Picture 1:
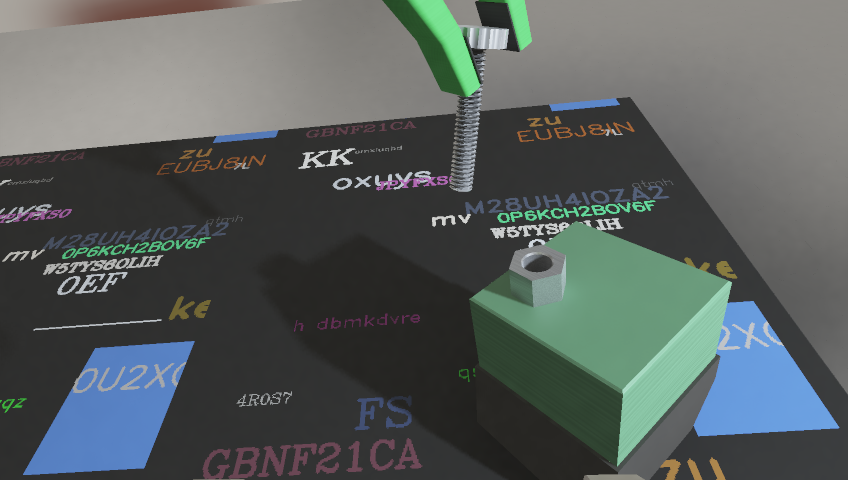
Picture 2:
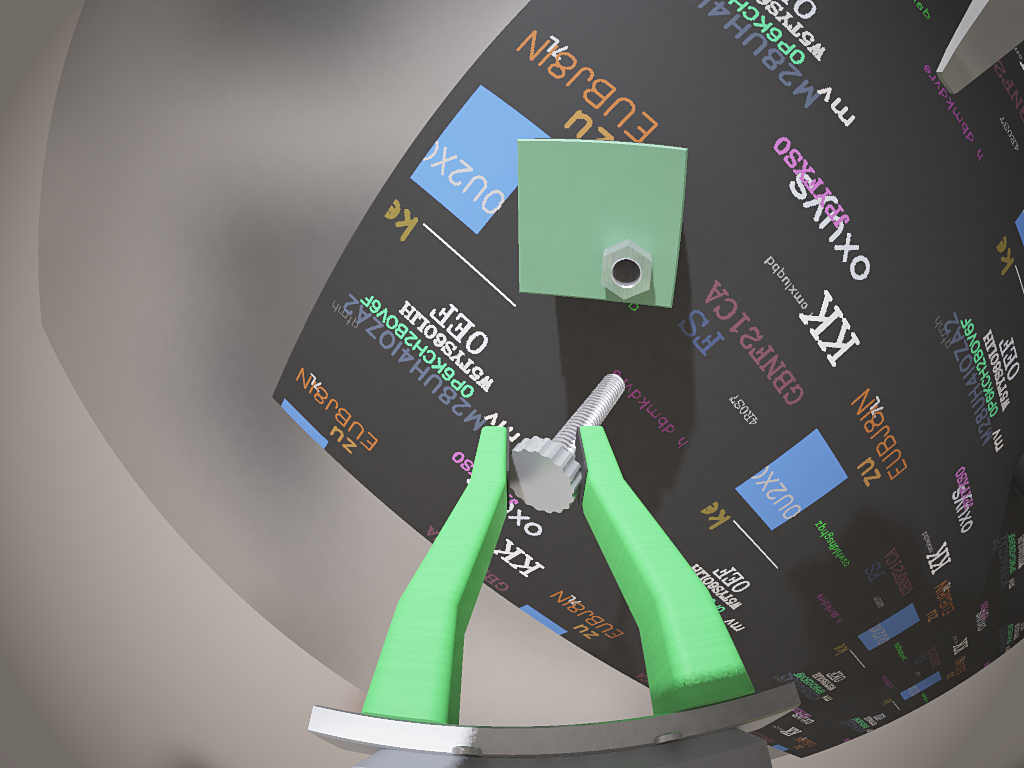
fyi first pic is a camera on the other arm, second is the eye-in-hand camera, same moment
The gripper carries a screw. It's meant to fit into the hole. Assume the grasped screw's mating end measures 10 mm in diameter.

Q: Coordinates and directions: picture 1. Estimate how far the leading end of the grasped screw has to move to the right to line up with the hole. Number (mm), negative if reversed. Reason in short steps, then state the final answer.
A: Tip at (460, 188), hole at (537, 261)
Gap along the axis ≈ 19.7 mm
Pushed straight in, it lands at (466, 226)
Its miss has a component of 66.9 px to the left
Scale that way ≈ 2.42 px/mm
Offset = 66.9 / 2.42 = 27.6 mm
=> +27.6

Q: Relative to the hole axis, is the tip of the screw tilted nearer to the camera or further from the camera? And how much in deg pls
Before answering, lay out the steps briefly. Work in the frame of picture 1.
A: If it were straight, the screw would be seen about 60° from end-on
It's seen about 71° from end-on
Its rear end leans 71 - 60 = 11° further from the camera, so its tip points nearer to the camera
=> Nearer, 11 degrees

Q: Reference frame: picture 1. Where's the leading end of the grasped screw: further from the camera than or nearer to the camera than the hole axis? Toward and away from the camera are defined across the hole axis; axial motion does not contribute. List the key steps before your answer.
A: Picture 1: tip at (460, 188), hole at (537, 261)
Picture 2: tip at (614, 384), hole at (626, 273)
Let g be the gap along the axis, d the offset away from picture 1's camera, and s the offset to the right in picture 1
s ≈ -27.7 mm
In picture 1 it looks 32.4 mm out along the axis: 0.78 g + 0.62 d + 0.05 s = 32.4
In picture 2 it looks -1.3 mm across the axis (right is positive): -0.71 d - 0.71 s = -1.3
Solving: g = 19.8 mm, d = 29.5 mm
=> Further

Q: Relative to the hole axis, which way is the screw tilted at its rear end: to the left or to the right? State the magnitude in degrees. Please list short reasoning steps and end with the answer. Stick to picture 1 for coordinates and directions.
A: Tip at (460, 188)
50 mm back along its center line: (472, 65)
If it were straight, that would be at (444, 72)
The difference has a component of 28.3 px to the right
At about 2.67 px/mm, that's 28.3 / 2.67 = 10.6 mm
Its rear end leans asin(10.6 / 50) = 12° that way, so its tip points to the left
=> Right, 12 degrees

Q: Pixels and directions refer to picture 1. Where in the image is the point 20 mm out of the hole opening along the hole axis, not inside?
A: (535, 219)

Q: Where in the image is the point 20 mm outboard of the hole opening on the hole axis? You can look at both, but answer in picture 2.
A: (625, 288)

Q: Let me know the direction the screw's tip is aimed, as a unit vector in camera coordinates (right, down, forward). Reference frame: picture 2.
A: [0.53, -0.45, 0.72]

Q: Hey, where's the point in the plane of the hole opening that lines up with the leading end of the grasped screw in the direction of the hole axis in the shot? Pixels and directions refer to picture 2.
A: (616, 361)

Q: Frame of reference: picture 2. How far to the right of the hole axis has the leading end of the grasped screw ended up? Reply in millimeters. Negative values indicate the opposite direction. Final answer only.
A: -0.9

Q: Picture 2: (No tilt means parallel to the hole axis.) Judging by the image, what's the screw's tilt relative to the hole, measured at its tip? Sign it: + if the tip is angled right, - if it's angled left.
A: 17°
